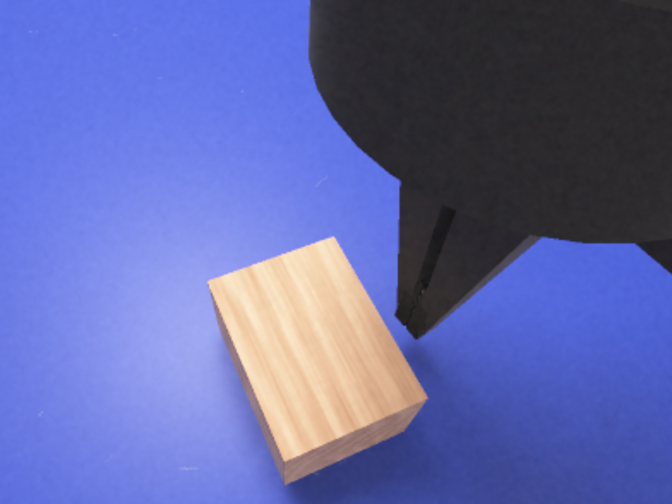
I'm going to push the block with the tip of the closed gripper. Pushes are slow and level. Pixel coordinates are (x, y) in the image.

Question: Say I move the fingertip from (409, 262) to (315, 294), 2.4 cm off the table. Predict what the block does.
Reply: It slides, and turns counterclockwise by about 20° (seen from above).
